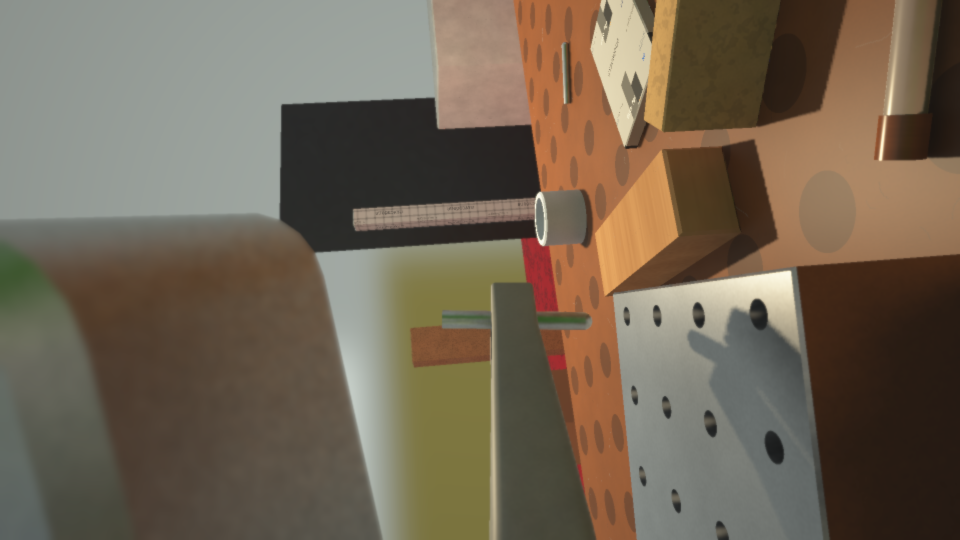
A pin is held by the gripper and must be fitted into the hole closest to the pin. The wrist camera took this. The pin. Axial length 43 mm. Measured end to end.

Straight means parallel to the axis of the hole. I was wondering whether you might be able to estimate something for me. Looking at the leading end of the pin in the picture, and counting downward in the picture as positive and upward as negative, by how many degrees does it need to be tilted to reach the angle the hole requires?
-5°

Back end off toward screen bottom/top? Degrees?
Toward screen top, 5°

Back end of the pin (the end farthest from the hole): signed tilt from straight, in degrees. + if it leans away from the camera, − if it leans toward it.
5°

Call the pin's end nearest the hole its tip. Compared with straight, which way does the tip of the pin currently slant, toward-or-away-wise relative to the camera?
Toward the camera

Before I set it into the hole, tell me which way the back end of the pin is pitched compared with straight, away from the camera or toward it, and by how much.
Away from the camera by 5°
